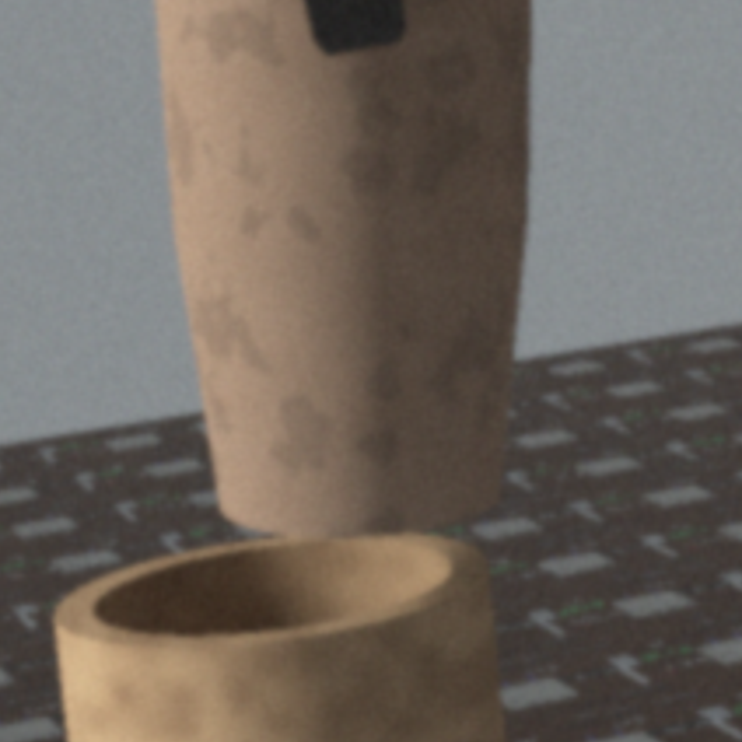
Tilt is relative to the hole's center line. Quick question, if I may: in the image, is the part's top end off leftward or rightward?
It is off 4° rightward.

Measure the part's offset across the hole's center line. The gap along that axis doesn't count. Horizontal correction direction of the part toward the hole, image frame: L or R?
L

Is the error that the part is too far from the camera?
No

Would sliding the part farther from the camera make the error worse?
No

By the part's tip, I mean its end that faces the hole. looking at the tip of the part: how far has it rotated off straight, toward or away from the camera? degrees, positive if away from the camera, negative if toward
+3°

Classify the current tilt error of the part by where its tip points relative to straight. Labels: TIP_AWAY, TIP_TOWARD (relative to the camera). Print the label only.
TIP_AWAY

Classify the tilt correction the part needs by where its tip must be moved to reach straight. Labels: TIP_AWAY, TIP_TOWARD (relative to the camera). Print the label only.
TIP_TOWARD
